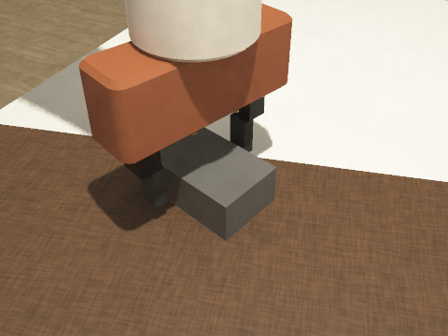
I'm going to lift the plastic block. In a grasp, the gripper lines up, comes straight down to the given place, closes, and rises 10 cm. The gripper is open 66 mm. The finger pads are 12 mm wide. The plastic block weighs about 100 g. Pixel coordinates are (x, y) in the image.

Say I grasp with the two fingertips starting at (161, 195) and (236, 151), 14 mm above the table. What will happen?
It's held firmly, and lifts cleanly.
